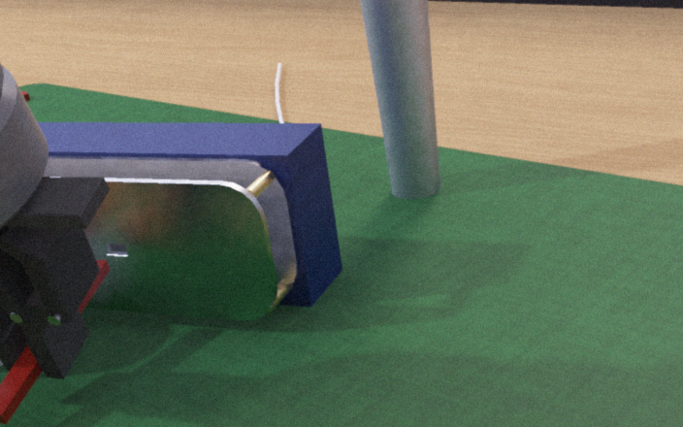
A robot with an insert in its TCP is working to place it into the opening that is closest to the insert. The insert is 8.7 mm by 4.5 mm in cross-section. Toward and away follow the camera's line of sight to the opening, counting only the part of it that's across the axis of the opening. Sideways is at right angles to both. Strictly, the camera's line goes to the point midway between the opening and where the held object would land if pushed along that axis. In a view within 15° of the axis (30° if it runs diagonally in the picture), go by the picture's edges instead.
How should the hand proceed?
Swing the insert's rear end 11.4 degrees toward the top of the picture and 8.1 degrees nearer to the camera, pivoting on its tip. Then slide it straight in.
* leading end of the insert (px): (98, 264)
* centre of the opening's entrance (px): (115, 249)
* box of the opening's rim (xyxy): [104, 243, 127, 255]
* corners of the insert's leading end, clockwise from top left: (86, 259), (106, 260), (110, 269), (90, 268)
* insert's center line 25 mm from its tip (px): (68, 309)
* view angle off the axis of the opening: 41.4 degrees
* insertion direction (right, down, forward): [0.44, -0.44, 0.78]
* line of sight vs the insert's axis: 51.4 degrees
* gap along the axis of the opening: 12.9 mm
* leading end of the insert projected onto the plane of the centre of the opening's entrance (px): (115, 249)
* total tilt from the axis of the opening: 14.0 degrees
